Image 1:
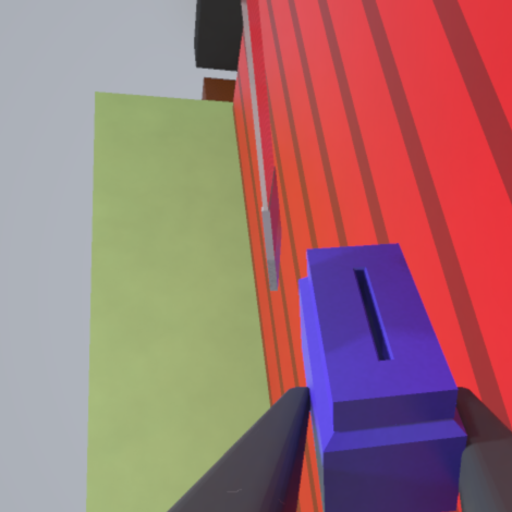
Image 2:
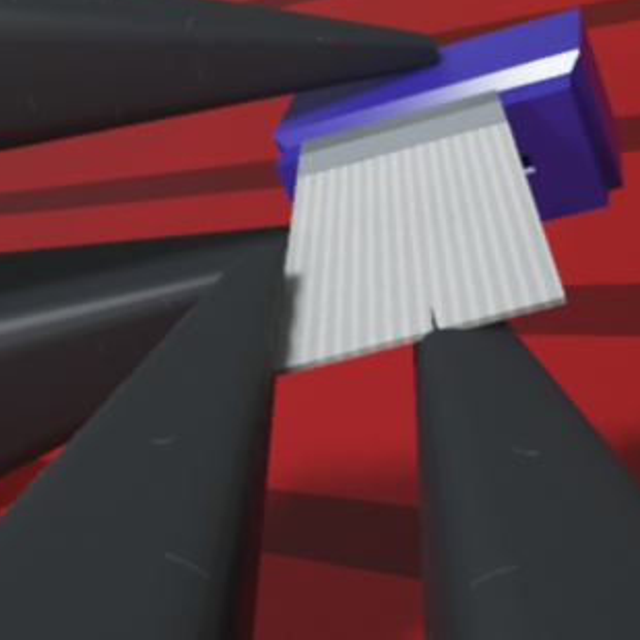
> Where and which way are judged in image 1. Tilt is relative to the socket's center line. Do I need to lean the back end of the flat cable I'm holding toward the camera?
Yes.

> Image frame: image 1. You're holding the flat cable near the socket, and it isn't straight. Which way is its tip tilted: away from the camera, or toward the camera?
toward

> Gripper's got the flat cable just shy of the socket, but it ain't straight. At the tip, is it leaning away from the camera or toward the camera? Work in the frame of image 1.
Toward

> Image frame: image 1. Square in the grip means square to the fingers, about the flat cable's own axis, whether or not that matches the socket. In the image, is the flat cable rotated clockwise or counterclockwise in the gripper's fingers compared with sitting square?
counterclockwise

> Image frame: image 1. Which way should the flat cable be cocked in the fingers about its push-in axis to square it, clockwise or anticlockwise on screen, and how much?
clockwise, 18°

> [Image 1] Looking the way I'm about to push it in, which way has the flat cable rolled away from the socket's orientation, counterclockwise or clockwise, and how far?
Clockwise, 4°.

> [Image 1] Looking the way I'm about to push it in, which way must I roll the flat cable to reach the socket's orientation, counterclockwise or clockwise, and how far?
Counterclockwise, 4°.

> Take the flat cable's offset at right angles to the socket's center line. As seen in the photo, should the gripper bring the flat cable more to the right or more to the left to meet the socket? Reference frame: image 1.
It should bring it more to the right.

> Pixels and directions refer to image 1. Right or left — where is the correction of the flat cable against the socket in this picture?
Right

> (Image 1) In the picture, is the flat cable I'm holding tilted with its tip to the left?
No
